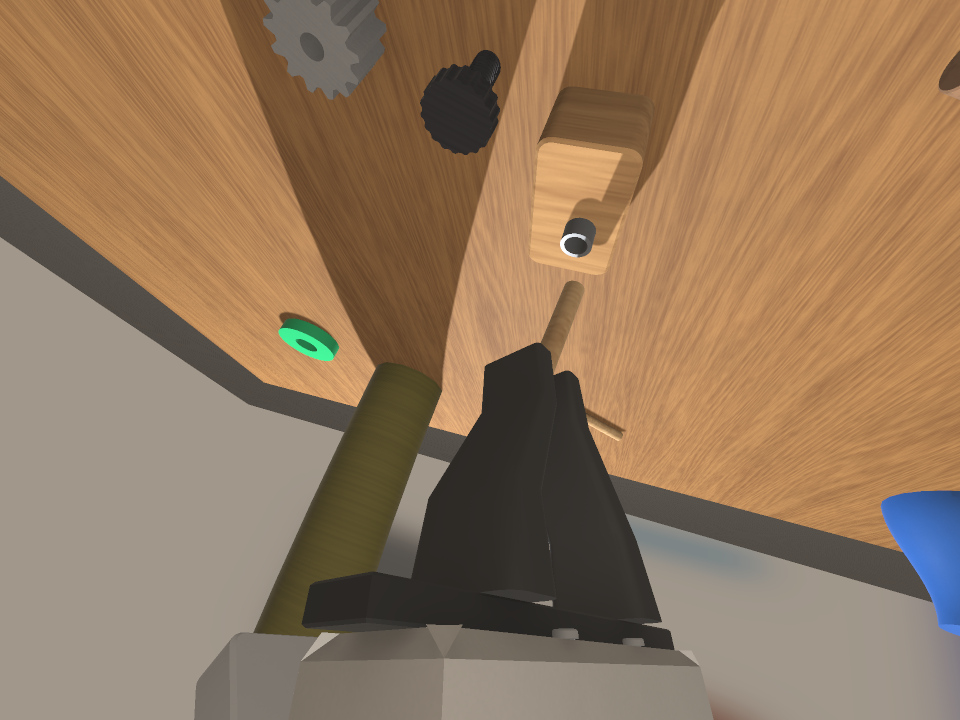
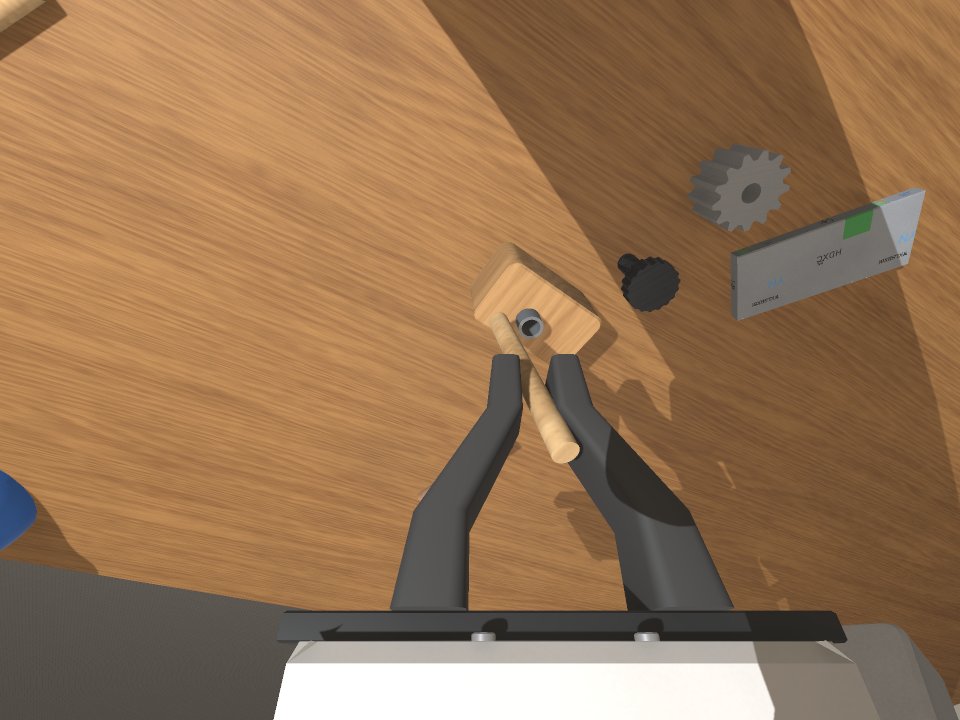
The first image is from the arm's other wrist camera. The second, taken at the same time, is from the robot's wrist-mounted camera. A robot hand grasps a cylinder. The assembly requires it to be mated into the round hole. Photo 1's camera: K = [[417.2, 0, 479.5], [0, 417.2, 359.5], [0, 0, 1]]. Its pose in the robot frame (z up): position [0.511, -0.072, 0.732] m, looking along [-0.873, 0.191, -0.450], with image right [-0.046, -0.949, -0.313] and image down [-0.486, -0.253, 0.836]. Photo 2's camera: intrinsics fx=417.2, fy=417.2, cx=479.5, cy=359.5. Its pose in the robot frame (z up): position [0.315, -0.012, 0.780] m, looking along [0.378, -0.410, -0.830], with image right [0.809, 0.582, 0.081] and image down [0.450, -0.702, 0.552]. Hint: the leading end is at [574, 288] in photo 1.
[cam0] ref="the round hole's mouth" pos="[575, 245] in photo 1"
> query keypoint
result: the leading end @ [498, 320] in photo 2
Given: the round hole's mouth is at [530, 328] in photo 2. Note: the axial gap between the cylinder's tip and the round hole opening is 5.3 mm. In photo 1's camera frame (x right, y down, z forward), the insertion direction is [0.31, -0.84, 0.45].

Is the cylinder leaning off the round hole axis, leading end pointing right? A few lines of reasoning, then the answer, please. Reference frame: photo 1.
Leading end at [574, 288]
20 mm back along its center line: [559, 325]
If it were straight, that would be at [562, 329]
The difference has a component of 4.2 px left
At about 2.77 px/mm, that's 4.2 / 2.77 = 1.5 mm
Its tail end leans asin(1.5 / 20) = 4° that way, so its leading end points right
=> Yes

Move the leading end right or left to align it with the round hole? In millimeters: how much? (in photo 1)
3.9 mm left

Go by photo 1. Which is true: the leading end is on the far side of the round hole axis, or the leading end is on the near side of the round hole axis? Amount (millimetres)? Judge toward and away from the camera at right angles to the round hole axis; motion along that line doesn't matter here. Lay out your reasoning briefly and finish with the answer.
Photo 1: leading end at [574, 288], round hole at [575, 245]
Photo 2: leading end at [498, 320], round hole at [530, 328]
Let g be the gap along the axis, d the offset away from photo 1's camera, and s the offset to the right in photo 1
s ≈ 3.9 mm
In photo 1 it looks 15.5 mm out along the axis: 0.71 g + 0.71 d - 0.01 s = 15.5
In photo 2 it looks -7.9 mm out along the axis: 0.52 g - 0.74 d + 0.43 s = -7.9
Solving: g = 5.3 mm, d = 16.6 mm
=> 16.6 mm to the far side

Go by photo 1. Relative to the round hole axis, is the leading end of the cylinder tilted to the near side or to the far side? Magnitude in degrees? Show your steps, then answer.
Leading end at [574, 288]
20 mm back along its center line: [559, 325]
If it were straight, that would be at [562, 329]
The difference has a component of 2.8 px to the near side
At about 1.55 px/mm, that's 2.8 / 1.55 = 1.8 mm
Its tail end leans asin(1.8 / 20) = 5° that way, so its leading end points to the far side
=> 5° to the far side
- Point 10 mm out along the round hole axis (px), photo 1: [569, 266]
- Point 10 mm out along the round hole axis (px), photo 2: [535, 339]
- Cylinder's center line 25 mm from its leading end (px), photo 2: [513, 351]
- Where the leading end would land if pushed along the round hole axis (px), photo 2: [496, 314]
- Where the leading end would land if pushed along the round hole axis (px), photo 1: [577, 278]

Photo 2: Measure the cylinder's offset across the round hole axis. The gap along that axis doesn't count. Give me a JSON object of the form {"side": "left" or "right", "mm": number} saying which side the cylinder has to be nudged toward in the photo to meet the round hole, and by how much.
{"side": "right", "mm": 12.6}

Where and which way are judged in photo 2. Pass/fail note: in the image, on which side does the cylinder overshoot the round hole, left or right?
Left
